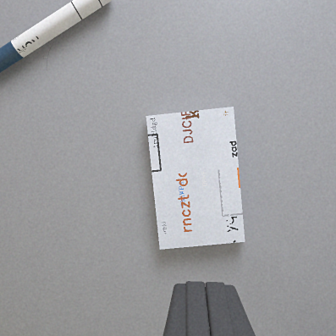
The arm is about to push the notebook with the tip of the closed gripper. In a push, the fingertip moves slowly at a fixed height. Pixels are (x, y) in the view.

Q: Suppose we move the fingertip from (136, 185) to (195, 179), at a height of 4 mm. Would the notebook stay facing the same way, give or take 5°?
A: Yes.
